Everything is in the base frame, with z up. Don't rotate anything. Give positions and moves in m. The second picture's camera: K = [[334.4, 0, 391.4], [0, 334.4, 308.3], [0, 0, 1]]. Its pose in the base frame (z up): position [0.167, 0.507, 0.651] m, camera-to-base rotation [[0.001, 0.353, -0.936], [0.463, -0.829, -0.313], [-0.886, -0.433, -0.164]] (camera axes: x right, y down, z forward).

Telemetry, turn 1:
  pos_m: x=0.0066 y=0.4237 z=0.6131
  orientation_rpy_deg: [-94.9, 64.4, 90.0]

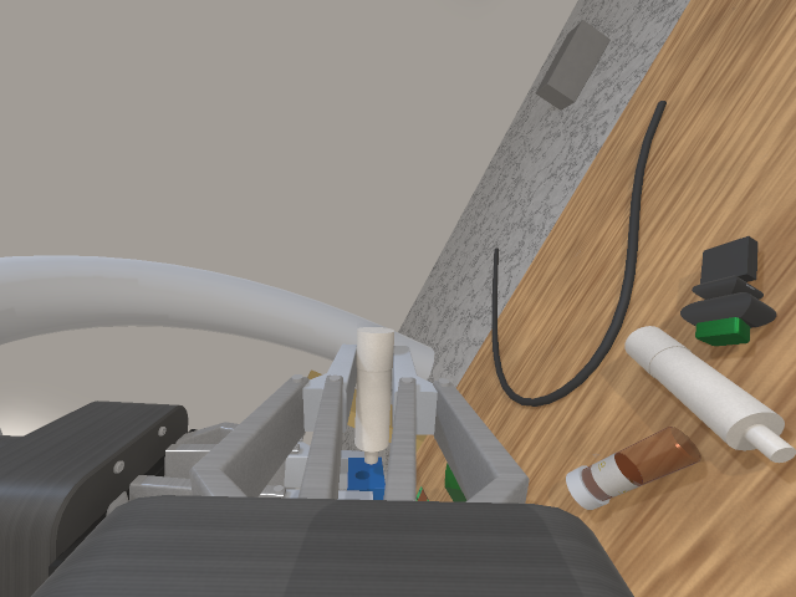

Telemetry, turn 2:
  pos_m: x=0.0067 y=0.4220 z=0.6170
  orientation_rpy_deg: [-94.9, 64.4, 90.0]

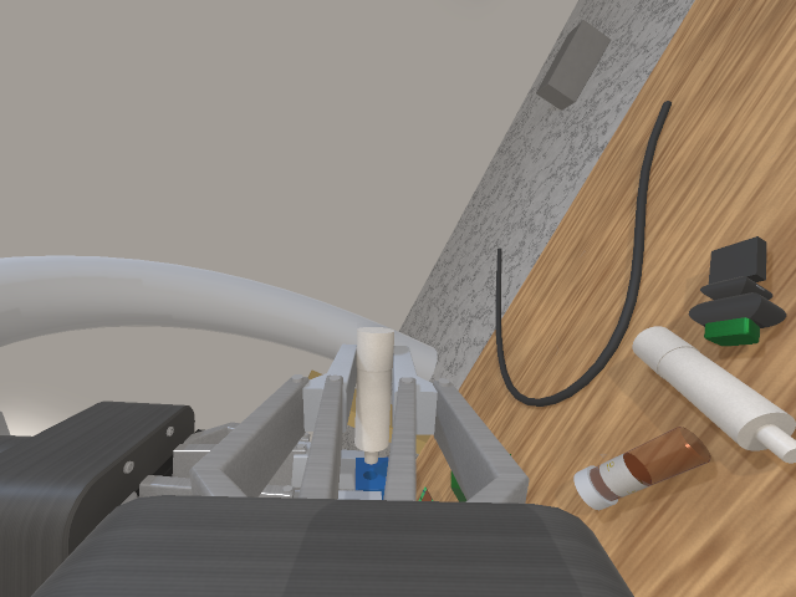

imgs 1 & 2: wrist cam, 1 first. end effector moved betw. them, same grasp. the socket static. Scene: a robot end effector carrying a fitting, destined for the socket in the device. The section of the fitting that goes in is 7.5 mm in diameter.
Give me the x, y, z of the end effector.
x=0.0067 y=0.4220 z=0.6170
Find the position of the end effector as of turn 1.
x=0.0066 y=0.4237 z=0.6131
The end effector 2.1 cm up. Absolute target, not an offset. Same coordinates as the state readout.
x=0.0067 y=0.4220 z=0.6380
